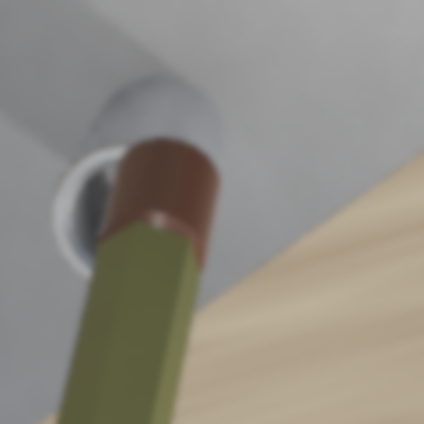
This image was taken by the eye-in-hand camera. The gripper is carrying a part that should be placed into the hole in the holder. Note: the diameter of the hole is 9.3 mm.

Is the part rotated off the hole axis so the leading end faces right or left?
Right

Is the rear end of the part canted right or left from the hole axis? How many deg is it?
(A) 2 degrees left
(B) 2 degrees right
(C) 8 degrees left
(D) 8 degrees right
A

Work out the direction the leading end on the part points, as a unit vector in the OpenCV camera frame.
[0.17, -0.81, 0.57]

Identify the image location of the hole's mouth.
[124, 219]

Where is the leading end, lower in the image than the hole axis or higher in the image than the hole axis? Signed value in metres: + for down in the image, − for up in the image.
-0.0075

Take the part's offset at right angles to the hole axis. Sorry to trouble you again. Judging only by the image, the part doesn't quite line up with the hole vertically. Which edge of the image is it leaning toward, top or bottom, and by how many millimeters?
Top, 7.5 mm

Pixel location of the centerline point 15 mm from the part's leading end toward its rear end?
[141, 299]

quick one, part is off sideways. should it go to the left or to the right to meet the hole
to the left

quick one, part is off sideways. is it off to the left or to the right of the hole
to the right

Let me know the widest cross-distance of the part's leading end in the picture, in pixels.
81

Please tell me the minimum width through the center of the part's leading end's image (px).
63

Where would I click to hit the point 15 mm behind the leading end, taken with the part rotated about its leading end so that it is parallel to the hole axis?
[148, 218]

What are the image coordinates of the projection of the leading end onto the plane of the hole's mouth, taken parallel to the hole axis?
[186, 134]

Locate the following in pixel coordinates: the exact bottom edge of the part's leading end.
[171, 203]

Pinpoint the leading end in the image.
[169, 171]

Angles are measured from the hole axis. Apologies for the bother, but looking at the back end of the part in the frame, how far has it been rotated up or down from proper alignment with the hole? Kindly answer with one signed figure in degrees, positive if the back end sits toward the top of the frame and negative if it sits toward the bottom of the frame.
-27°

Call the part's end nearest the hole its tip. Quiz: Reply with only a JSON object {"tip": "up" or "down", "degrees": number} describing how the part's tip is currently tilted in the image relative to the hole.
{"tip": "up", "degrees": 27}

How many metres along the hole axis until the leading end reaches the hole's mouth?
0.0132 m

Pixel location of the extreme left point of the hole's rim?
[70, 217]
